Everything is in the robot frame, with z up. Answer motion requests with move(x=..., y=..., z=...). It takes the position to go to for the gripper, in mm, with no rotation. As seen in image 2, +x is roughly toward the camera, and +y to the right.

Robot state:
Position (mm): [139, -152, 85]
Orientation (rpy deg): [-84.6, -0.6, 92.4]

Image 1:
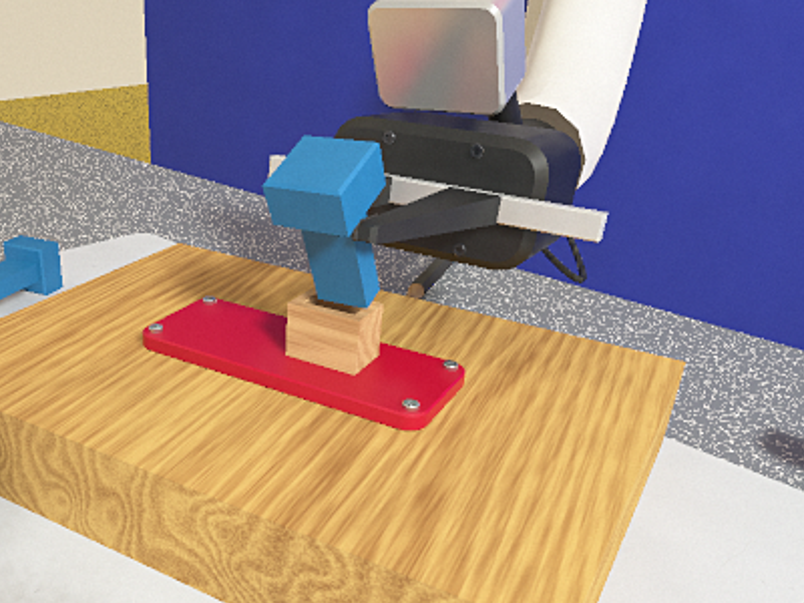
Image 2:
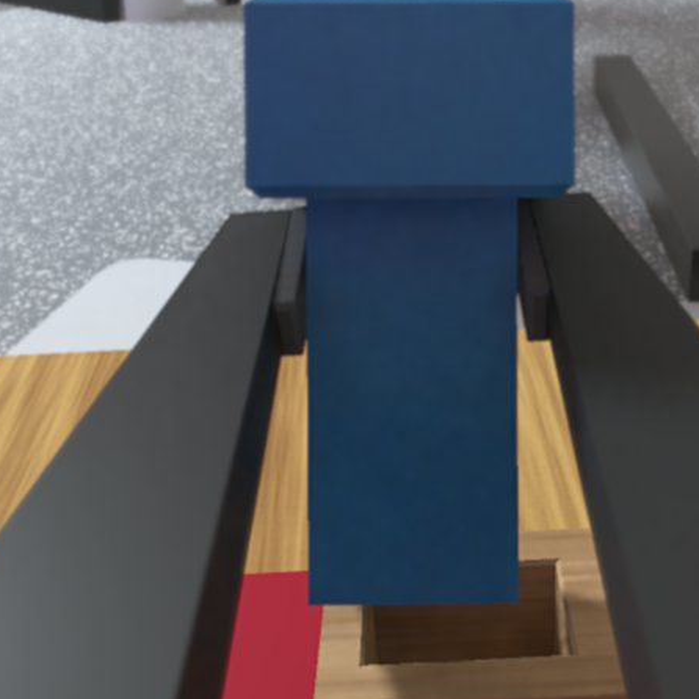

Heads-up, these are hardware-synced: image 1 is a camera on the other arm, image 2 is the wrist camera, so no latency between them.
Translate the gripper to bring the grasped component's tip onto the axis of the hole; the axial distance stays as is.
move(x=139, y=-147, z=85)
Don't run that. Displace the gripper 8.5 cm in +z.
move(x=139, y=-152, z=170)
